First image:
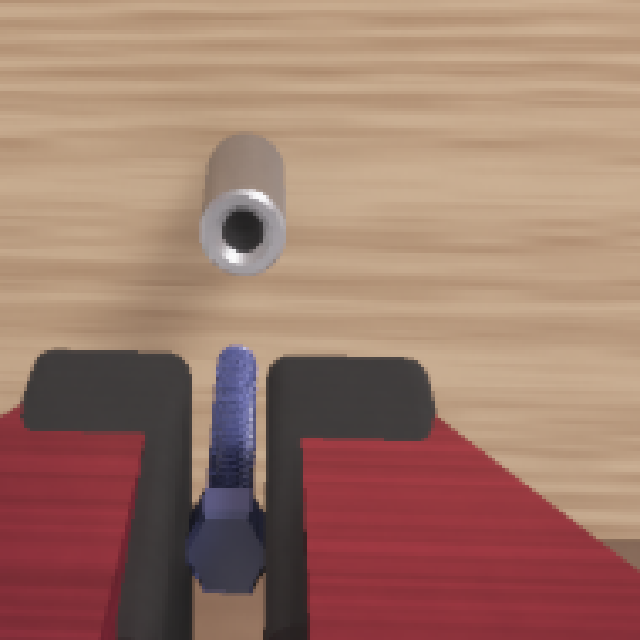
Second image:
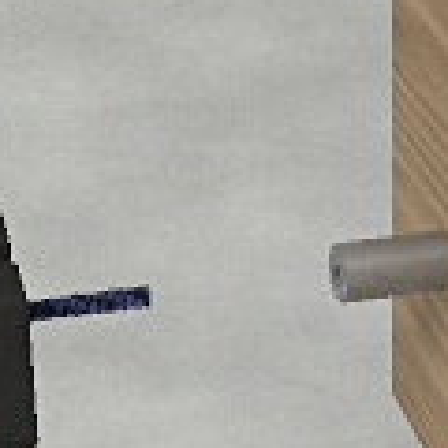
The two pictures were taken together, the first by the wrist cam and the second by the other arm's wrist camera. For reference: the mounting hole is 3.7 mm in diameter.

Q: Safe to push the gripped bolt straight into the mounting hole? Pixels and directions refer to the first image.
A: Yes. It's lined up and straight, so guide it straight in.
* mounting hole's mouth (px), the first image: [242, 234]
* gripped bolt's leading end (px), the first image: [236, 364]
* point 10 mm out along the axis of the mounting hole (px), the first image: [240, 287]
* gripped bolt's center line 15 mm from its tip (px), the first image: [230, 488]
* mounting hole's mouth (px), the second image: [335, 273]
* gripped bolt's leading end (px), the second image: [149, 296]
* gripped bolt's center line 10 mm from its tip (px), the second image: [64, 306]
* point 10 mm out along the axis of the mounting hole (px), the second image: [255, 284]
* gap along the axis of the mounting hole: 22.9 mm
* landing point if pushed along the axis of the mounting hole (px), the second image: [335, 271]
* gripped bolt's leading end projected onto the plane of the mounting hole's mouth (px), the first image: [243, 231]
